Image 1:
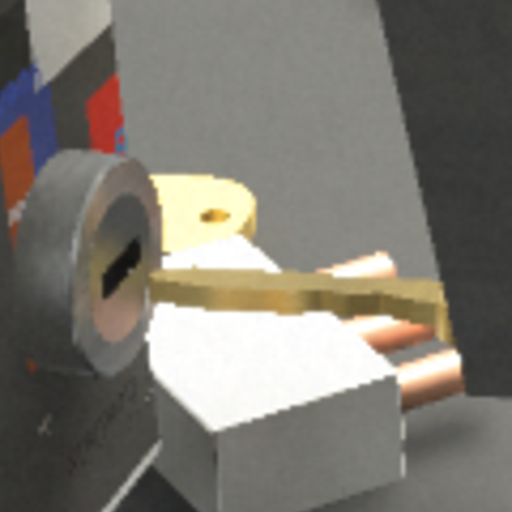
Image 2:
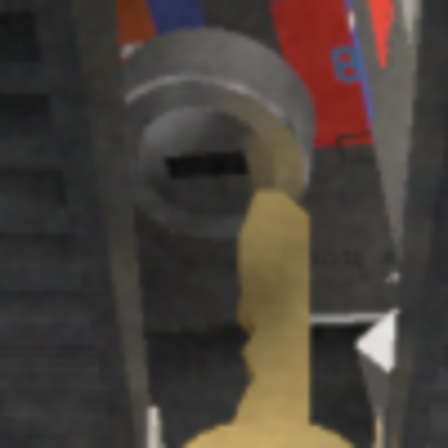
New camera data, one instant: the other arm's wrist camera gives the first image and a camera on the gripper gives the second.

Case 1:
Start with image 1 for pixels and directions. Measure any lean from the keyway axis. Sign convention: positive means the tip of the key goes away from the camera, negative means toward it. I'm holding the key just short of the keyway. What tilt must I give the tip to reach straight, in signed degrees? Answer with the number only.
6.6

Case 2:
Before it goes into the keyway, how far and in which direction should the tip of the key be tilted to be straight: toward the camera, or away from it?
6.6° away from the camera

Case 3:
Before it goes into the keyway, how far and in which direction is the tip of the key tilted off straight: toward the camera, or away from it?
6.6° toward the camera

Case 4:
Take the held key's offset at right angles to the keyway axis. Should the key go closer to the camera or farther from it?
Closer

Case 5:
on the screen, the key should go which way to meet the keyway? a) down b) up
b

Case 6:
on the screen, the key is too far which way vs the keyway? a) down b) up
a

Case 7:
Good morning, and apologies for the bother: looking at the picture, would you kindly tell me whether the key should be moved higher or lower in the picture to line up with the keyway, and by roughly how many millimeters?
Higher, by 1.3 mm

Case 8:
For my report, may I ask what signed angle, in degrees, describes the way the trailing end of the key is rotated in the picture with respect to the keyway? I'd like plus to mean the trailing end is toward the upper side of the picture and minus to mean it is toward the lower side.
+3.6°

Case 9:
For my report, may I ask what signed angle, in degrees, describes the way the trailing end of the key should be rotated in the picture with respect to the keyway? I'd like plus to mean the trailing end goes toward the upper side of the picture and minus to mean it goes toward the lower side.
-3.6°
